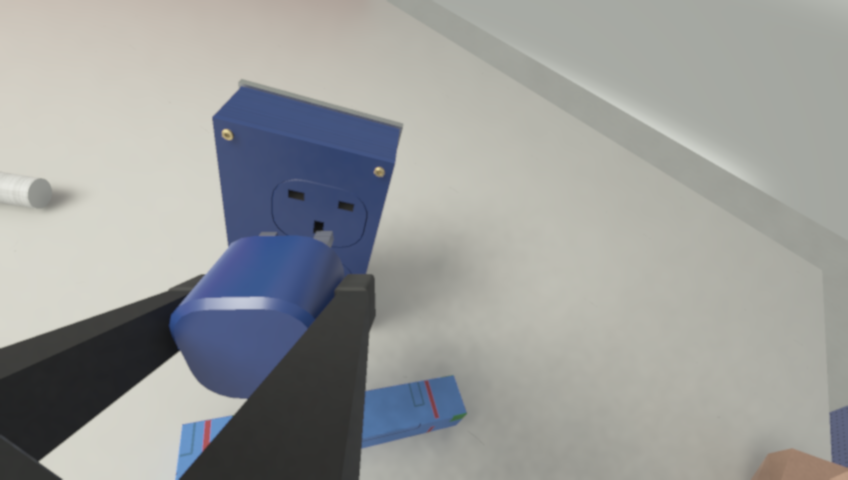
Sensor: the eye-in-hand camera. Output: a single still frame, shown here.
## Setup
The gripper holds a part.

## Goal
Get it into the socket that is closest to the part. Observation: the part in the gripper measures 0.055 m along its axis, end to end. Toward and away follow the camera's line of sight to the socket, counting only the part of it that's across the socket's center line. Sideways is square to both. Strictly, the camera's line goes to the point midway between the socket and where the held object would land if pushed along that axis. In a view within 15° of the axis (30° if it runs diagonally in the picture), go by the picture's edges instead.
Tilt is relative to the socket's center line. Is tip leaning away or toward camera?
away
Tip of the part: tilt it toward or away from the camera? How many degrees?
Toward, 12°
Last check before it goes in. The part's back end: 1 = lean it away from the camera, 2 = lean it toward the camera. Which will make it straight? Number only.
1
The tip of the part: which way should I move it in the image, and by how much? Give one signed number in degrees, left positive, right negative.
4°
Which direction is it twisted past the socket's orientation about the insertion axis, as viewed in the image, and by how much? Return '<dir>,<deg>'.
counterclockwise,17
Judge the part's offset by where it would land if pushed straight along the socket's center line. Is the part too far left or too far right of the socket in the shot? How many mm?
Left, 2 mm
